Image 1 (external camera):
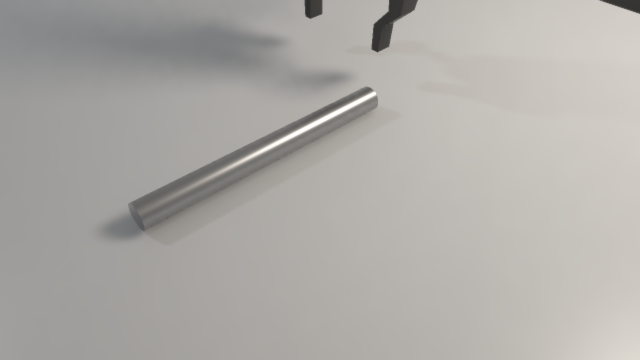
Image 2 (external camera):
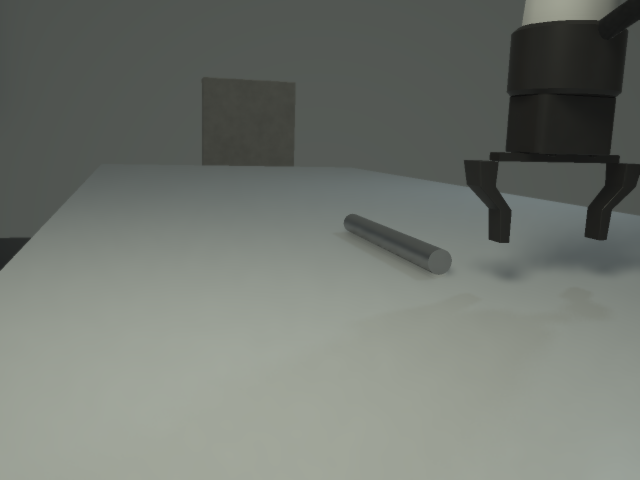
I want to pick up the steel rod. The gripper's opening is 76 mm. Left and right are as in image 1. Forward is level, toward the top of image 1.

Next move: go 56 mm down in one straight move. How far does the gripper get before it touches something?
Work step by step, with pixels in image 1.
Path of the gripper's tip: (345, 30) to (342, 84)
Height above the table: 32 mm to -24 mm
After 32 mm, a finger hits the table at (321, 45).
Answer: About 32 mm
